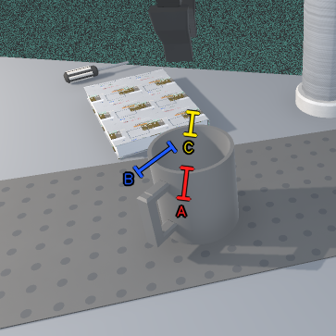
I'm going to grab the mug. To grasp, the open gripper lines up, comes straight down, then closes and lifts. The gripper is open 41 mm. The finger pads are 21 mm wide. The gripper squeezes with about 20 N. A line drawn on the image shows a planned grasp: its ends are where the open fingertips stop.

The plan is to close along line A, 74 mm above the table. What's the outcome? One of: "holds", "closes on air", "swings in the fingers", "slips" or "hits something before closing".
holds
